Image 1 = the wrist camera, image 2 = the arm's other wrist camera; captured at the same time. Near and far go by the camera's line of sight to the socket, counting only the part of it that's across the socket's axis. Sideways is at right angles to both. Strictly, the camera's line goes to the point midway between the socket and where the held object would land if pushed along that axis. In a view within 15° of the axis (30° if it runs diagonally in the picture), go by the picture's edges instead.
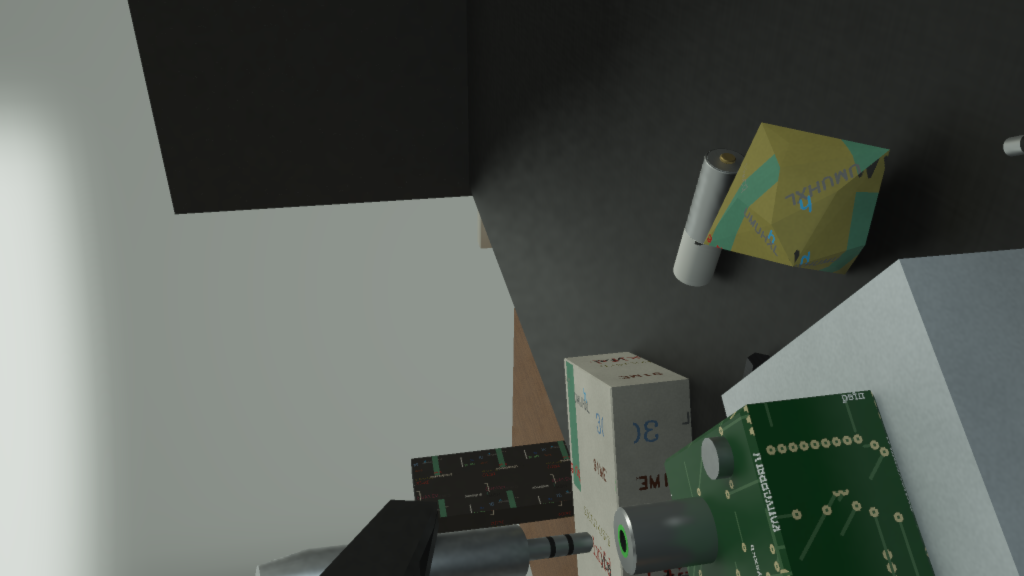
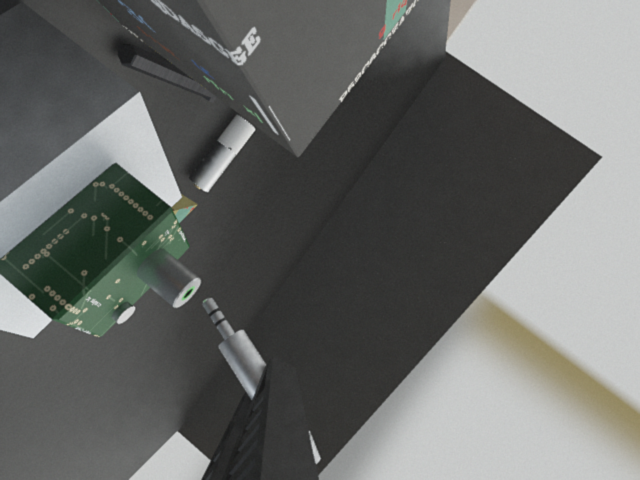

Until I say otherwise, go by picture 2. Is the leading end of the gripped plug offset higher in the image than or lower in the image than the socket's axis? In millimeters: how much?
1.9 mm higher
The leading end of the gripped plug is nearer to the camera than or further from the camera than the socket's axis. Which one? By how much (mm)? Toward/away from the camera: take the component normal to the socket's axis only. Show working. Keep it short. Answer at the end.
Picture 2: tip at [206, 300], socket at [188, 293]
Picture 1: tip at [589, 541], socket at [623, 541]
Let g be the gap along the axis, d the offset away from picture 2's camera, and s the offset downward in picture 2
s ≈ -1.9 mm
In picture 2 it looks 5.5 mm out along the axis: 0.96 g + 0.27 d = 5.5
In picture 1 it looks -0.7 mm across the axis (down is positive): -0.99 d - 0.15 s = -0.7
Solving: g = 5.4 mm, d = 1.0 mm
Final answer: 1.0 mm further
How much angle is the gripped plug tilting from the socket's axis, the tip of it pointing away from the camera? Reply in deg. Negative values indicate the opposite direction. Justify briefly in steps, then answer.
If it were straight, the gripped plug would be seen about 77° from end-on
It's seen about 75° from end-on
Its tail end leans 77 - 75 = 2° nearer to the camera, so its tip points further from the camera
Final answer: 2
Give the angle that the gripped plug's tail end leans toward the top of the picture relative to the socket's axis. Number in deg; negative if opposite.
-17
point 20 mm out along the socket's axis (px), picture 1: [510, 557]
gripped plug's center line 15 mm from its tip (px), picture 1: [512, 552]
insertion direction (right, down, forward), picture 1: [0.98, -0.08, 0.17]
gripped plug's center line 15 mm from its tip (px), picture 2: [232, 341]
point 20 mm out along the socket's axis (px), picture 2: [238, 335]
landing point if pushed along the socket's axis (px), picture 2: [193, 289]
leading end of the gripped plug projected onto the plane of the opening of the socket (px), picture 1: [619, 537]
